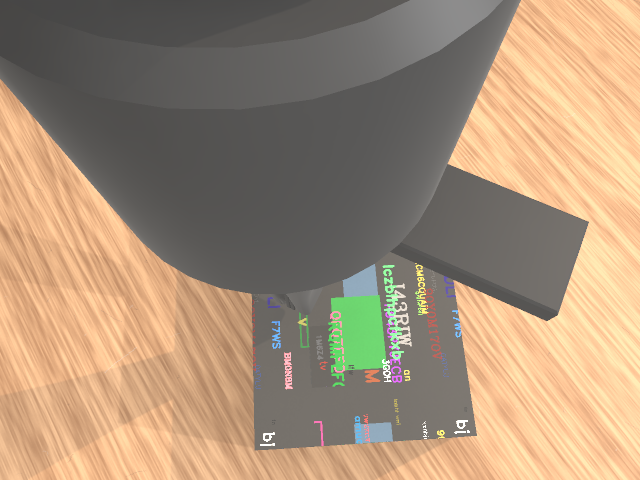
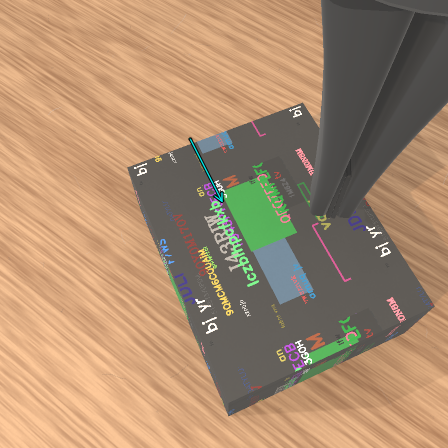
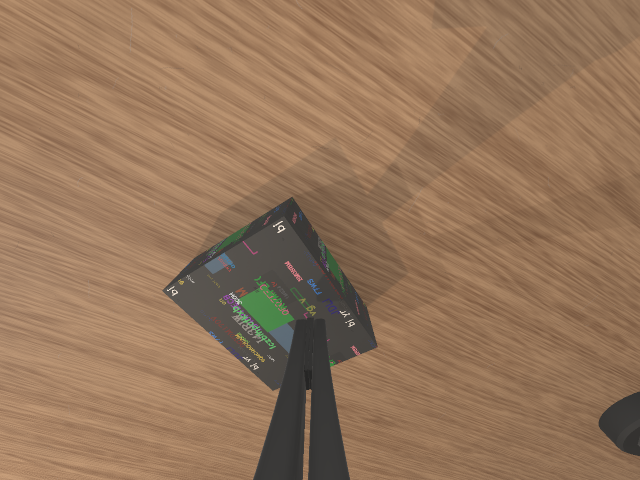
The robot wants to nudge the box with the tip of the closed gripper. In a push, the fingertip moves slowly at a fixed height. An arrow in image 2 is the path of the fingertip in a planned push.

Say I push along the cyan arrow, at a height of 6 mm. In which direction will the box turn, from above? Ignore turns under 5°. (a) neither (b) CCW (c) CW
a
